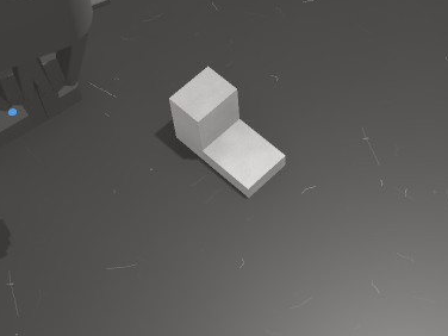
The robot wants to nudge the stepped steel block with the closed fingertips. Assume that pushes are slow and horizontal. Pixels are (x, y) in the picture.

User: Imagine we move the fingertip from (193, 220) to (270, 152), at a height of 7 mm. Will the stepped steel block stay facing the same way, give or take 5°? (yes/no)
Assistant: no
